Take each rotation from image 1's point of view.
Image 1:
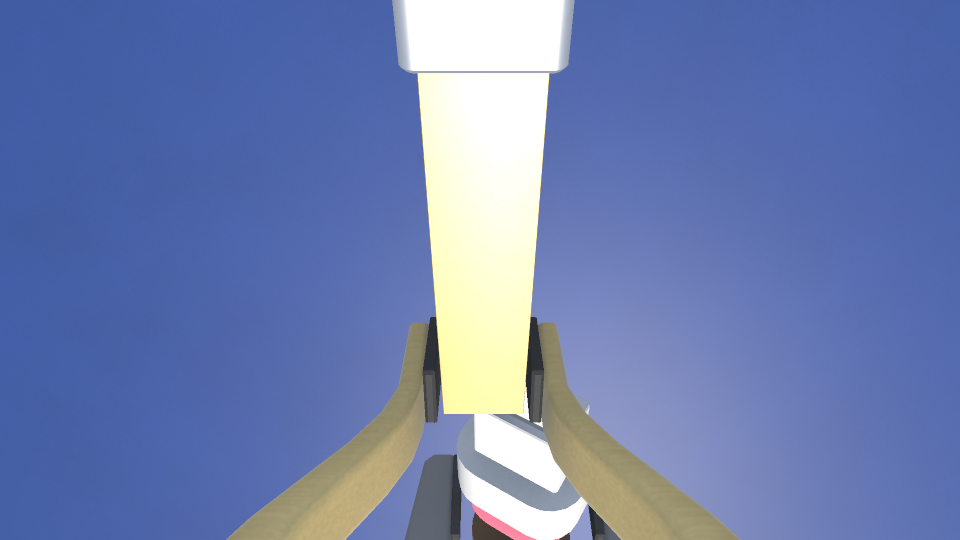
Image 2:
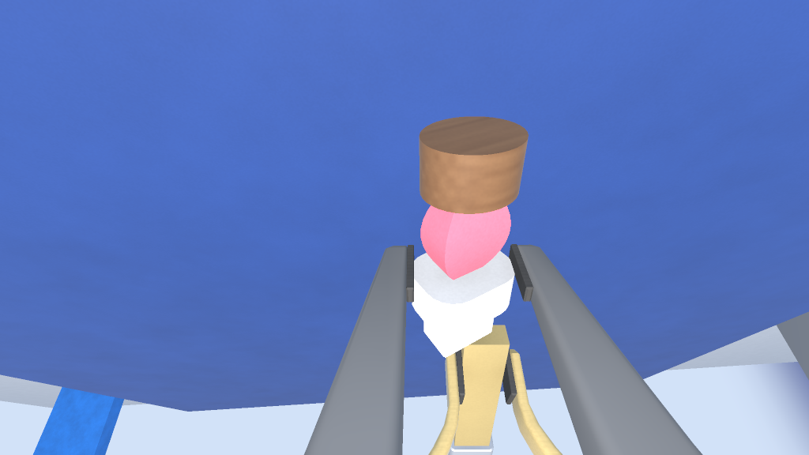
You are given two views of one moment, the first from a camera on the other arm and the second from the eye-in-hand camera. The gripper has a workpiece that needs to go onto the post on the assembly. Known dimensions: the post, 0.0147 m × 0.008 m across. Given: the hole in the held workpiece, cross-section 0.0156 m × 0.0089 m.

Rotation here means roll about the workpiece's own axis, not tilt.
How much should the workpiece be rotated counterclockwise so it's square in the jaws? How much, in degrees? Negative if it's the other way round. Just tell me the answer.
32
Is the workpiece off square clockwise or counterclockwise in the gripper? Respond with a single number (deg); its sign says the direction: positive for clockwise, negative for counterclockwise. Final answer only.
32
